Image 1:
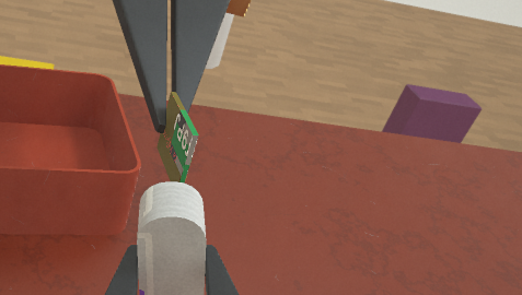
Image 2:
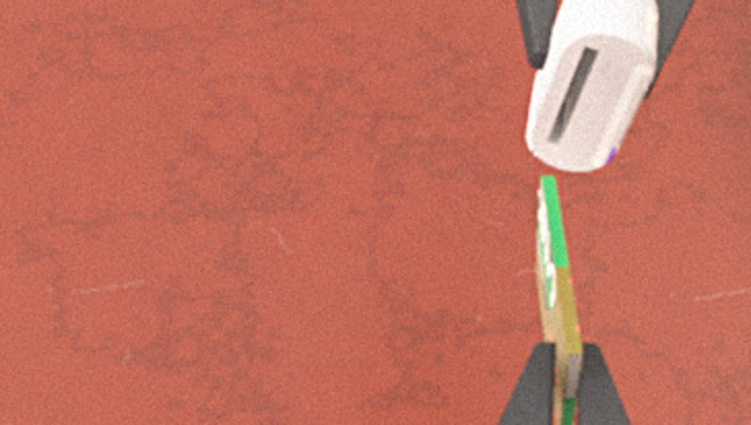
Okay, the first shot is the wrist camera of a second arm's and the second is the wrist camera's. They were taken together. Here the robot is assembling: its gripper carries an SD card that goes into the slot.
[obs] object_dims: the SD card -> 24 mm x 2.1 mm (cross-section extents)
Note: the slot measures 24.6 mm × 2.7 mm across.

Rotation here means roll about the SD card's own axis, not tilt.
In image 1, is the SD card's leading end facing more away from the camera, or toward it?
Toward
